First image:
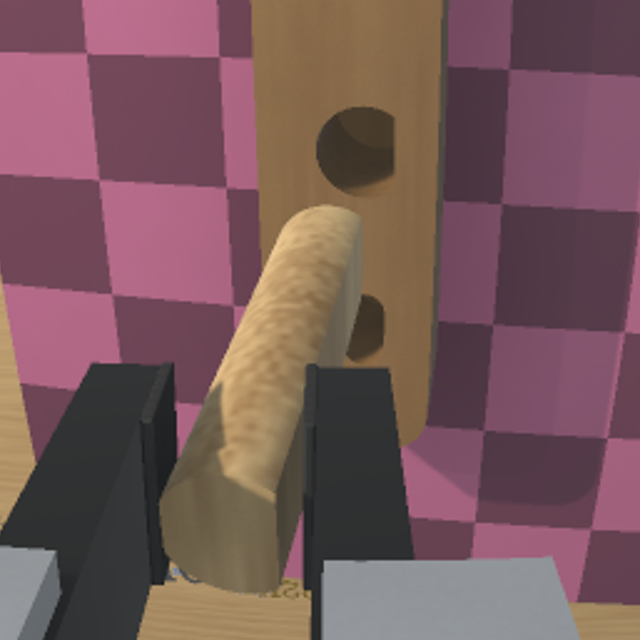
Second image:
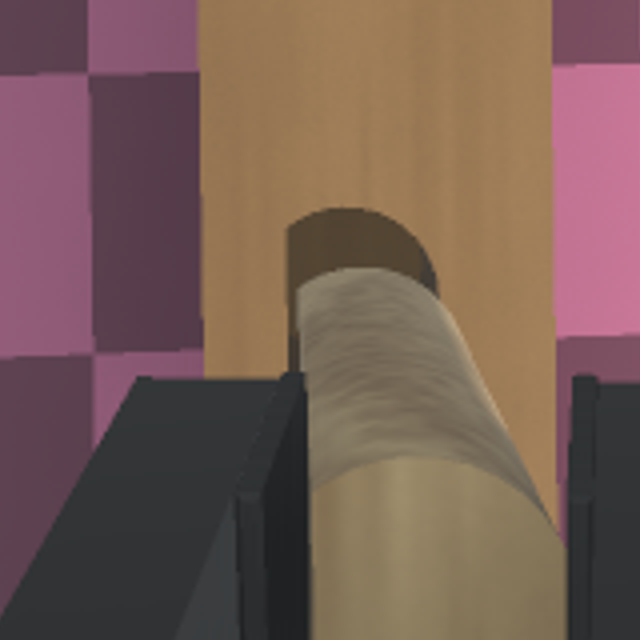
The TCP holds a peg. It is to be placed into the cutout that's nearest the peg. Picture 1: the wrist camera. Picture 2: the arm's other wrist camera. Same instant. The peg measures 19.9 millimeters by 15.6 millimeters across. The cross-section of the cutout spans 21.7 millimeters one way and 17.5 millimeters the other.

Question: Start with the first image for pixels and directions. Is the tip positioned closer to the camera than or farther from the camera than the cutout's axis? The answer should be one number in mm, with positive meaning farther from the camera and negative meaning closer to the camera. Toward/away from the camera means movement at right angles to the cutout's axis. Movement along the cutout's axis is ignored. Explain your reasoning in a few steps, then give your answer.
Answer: Tip at [330, 255], cutout at [364, 152]
Gap along the axis ≈ 46.4 mm
Pushed straight in, it lands at [364, 156]
Its miss has a component of 3.6 px farther from the camera
Scale that way ≈ 4.17 px/mm
Offset = 3.6 / 4.17 = 0.9 mm
Answer: +0.9
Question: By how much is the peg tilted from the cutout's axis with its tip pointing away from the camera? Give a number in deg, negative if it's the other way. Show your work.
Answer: Tip at [330, 255]
50 mm back along its center line: [273, 421]
If it were straight, that would be at [272, 421]
The difference has a component of 0.1 px farther from the camera
At about 5.5 px/mm, that's 0.1 / 5.5 = 0.0 mm
Its tail end leans asin(0.0 / 50) = 0° that way
Answer: 0
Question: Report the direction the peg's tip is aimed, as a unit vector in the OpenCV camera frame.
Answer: [0.19, -0.40, 0.90]
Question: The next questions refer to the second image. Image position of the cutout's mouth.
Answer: [344, 301]
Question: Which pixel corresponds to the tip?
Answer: [361, 373]
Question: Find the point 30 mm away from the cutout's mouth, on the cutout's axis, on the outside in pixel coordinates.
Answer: [354, 350]
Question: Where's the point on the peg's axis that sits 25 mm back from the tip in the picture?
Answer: [373, 434]
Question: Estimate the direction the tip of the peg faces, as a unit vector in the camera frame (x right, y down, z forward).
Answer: [-0.13, -0.02, 0.99]
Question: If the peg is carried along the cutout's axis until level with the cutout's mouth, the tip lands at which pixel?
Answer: [344, 293]
